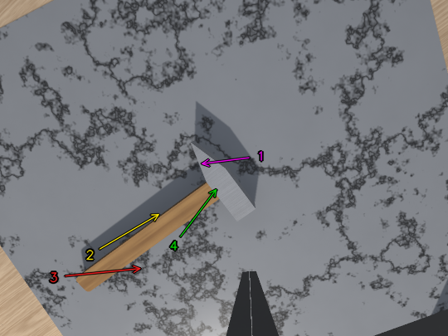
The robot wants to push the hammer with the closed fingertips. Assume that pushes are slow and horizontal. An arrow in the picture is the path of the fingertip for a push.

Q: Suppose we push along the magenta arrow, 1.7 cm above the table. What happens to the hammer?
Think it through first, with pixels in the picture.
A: The push goes from (249, 157) to (202, 163).
In the picture, it goes mostly left.
The center of mass is at (215, 191).
The push's line passes above the center of mass.
Pushing left, above the center of mass, turns it counterclockwise.
Answer: It slides, and turns counterclockwise by about 25° (seen from above).
